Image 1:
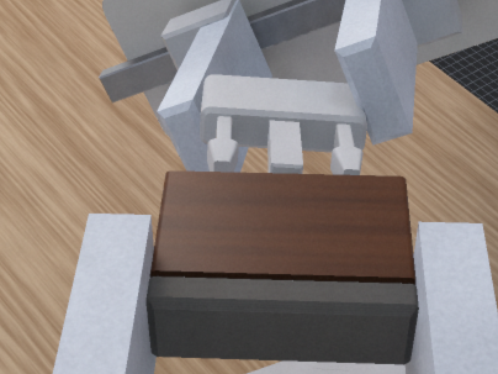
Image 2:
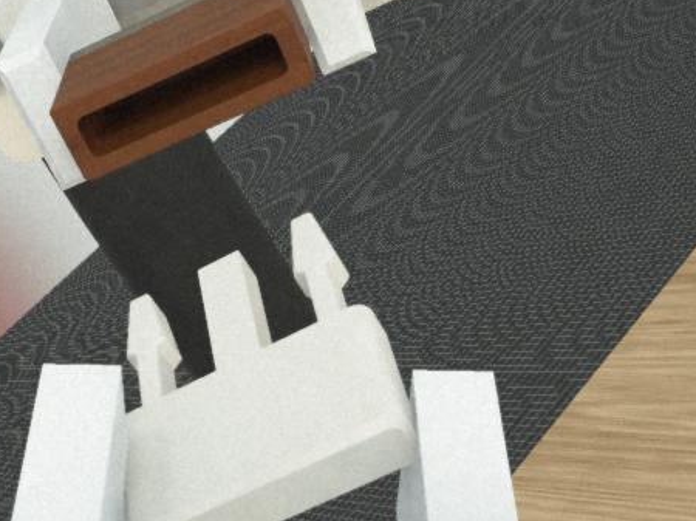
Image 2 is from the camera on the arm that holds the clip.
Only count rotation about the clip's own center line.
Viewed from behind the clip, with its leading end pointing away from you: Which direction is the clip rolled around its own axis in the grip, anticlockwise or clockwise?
Anticlockwise

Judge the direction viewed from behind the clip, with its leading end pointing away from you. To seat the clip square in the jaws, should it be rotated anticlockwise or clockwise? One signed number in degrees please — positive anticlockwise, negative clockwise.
-27

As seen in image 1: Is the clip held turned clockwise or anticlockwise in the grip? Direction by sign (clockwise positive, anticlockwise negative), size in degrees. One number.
27

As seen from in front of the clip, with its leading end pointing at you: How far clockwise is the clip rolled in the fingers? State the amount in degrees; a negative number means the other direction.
27
